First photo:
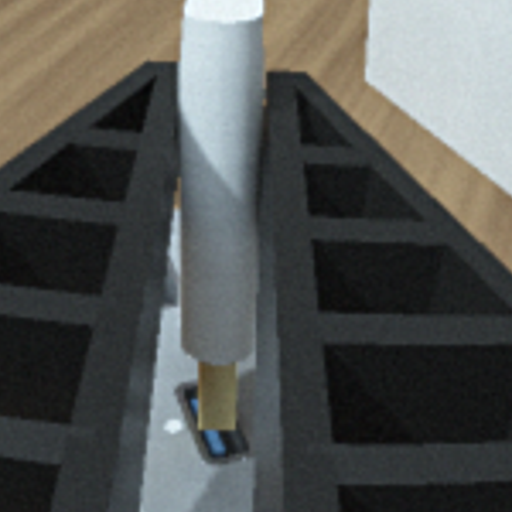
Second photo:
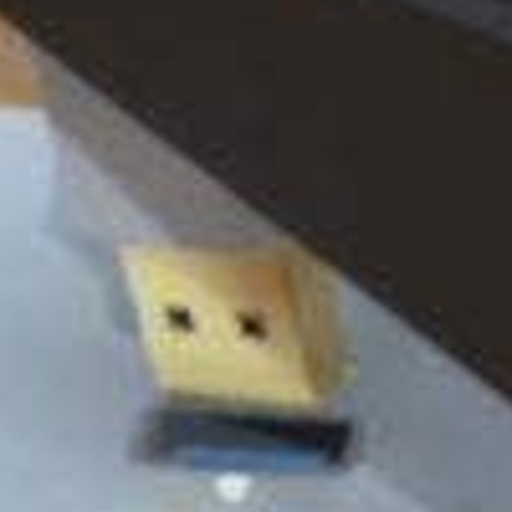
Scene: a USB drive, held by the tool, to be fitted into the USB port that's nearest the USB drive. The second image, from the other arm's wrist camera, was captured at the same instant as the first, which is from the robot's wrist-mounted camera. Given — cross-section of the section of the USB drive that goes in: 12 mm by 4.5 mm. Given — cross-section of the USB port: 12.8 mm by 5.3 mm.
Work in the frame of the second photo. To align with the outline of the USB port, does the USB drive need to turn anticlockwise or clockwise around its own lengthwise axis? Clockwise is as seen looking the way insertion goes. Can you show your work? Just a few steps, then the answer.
Across its tip, its midline runs from (176, 371) to (337, 390)
Matched to the USB port, that would run from (164, 390) to (349, 370)
So it's rolled about 20° clockwise
Answer: Anticlockwise
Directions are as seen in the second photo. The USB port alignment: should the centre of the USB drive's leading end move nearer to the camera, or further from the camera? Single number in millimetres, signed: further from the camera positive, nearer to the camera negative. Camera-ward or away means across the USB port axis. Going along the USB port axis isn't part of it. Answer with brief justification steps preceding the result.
The second photo: tip at (256, 380), USB port at (248, 439)
The first photo: tip at (218, 401), USB port at (215, 419)
Let g be the gap along the axis, d the offset away from the second photo's camera, and s the offset to the right in the second photo
s ≈ 0.7 mm
In the second photo it looks 3.6 mm out along the axis: 0.82 g + 0.58 d = 3.6
In the first photo it looks 0.3 mm across the axis (right is positive): 0.83 d + 0.55 s = 0.3
Solving: g = 4.5 mm, d = -0.1 mm
Answer: 0.1
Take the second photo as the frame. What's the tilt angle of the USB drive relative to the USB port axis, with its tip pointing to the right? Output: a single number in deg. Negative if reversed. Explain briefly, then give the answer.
Tip at (256, 380)
10 mm back along its center line: (217, 243)
If it were straight, that would be at (247, 244)
The difference has a component of 29.1 px to the left
At about 16.46 px/mm, that's 29.1 / 16.46 = 1.8 mm
Its back end leans asin(1.8 / 10) = 10° that way, so its tip points to the right
Answer: 10
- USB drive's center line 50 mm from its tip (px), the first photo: (224, 16)
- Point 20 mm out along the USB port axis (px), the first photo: (222, 311)
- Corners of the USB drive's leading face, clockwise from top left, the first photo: (202, 373), (237, 374), (236, 432), (198, 430)
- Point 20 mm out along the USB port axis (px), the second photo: (229, 166)
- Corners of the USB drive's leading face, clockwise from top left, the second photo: (195, 351), (355, 370), (319, 410), (158, 390)
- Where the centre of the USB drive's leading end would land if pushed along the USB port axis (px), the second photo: (260, 439)
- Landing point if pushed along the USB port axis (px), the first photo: (217, 423)
